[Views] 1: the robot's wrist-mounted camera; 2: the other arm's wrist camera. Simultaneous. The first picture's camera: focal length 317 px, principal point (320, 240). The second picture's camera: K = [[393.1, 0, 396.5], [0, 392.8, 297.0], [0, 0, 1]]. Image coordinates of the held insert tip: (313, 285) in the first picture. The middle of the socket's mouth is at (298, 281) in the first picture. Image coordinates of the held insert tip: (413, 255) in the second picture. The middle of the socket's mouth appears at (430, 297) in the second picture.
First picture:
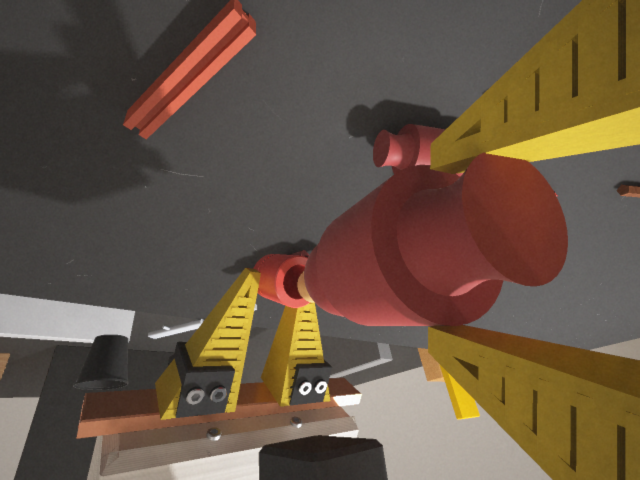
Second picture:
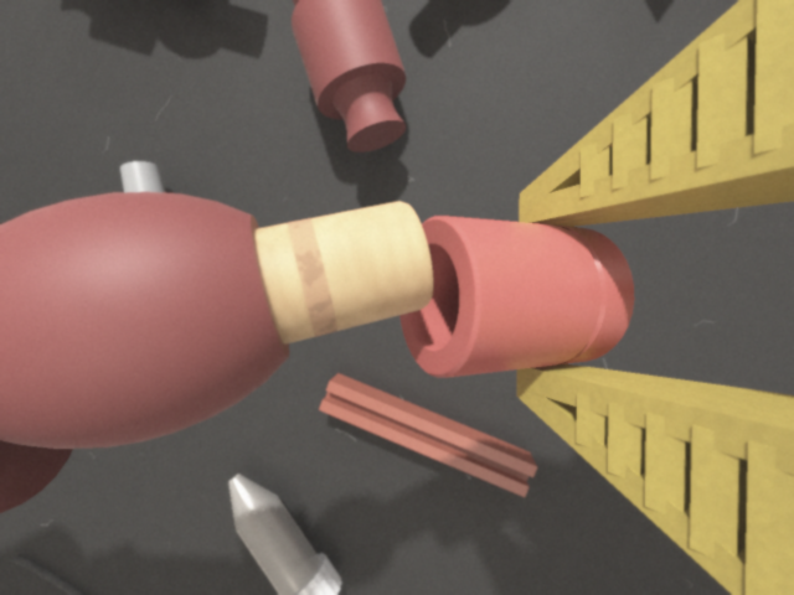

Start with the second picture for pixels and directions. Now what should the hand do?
Tilt the held insert's rear end 13° toward the top of the picture and 12° to the near side, pivoting on its tip. Move the held insert 4.9 mm toward the bottom of the picture. Then push it straight in.
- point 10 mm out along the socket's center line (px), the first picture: (313, 285)
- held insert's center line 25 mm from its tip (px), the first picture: (341, 275)
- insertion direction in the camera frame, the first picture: [-0.54, 0.00, 0.84]
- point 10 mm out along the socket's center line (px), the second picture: (350, 298)
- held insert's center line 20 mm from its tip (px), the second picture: (235, 295)
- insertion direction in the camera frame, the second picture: [0.91, -0.01, 0.41]
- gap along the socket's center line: 2.4 mm
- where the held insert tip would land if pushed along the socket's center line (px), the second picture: (431, 256)
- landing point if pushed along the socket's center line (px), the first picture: (309, 284)
